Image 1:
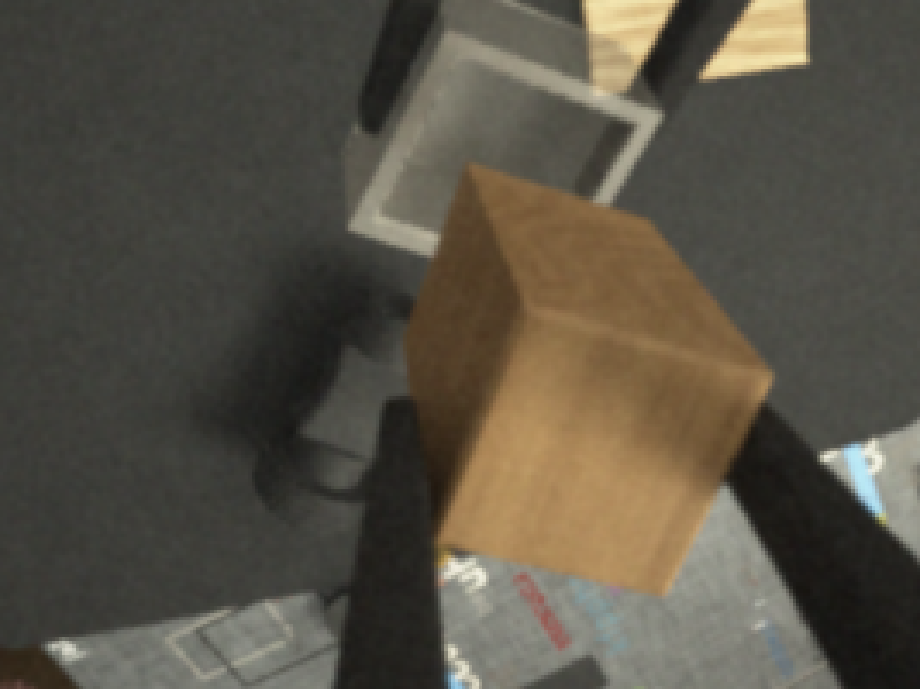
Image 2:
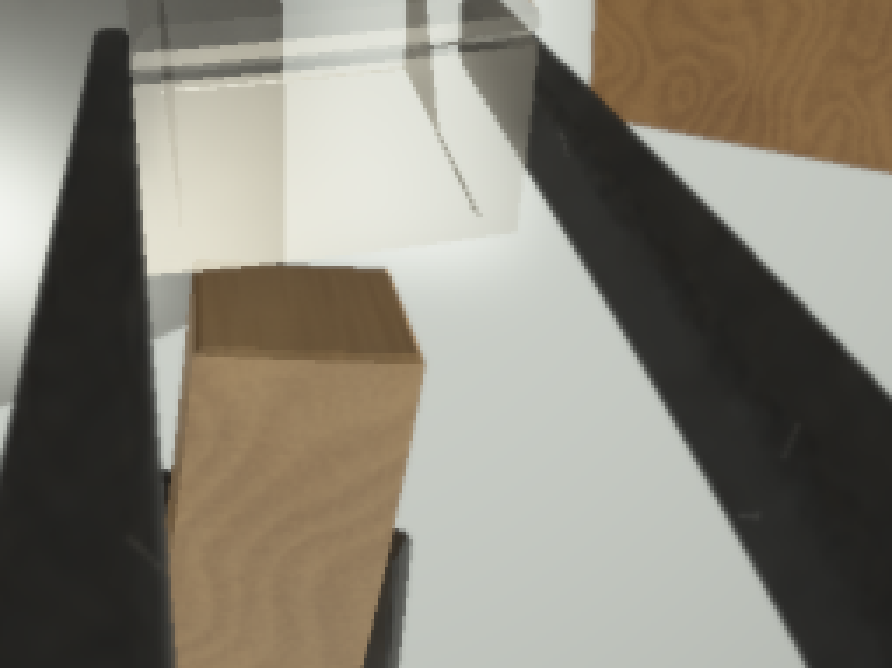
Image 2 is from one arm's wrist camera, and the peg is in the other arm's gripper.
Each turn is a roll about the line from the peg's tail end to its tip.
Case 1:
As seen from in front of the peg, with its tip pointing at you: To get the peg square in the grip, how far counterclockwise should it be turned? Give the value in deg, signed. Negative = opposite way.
-23

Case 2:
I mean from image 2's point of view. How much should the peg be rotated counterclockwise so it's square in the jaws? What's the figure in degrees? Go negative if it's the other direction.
-23

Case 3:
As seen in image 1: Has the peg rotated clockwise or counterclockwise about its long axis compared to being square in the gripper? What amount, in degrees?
Clockwise, 23°

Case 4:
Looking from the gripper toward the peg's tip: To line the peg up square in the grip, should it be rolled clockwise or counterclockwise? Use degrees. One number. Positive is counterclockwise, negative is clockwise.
23

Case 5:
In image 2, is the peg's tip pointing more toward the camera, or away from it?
Toward
